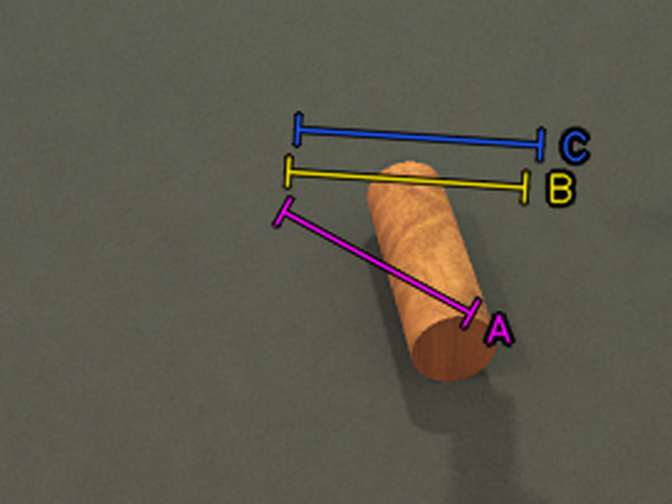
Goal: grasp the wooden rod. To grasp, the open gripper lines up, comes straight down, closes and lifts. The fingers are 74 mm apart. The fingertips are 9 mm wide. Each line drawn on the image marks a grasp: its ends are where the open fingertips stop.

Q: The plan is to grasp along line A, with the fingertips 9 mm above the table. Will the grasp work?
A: No
